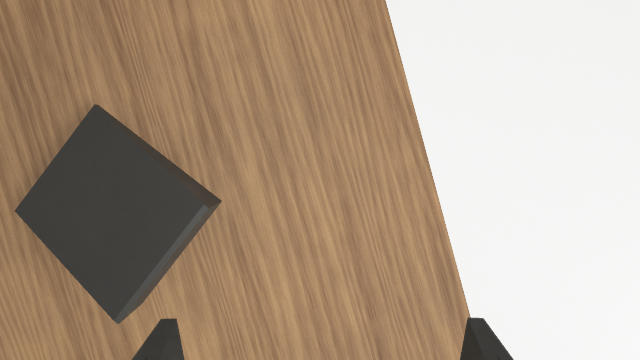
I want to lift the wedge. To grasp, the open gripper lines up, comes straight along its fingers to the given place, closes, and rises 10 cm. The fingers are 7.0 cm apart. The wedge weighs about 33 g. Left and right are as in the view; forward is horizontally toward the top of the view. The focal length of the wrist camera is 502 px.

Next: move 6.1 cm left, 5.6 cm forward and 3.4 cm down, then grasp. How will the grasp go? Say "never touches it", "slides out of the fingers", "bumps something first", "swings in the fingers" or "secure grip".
never touches it
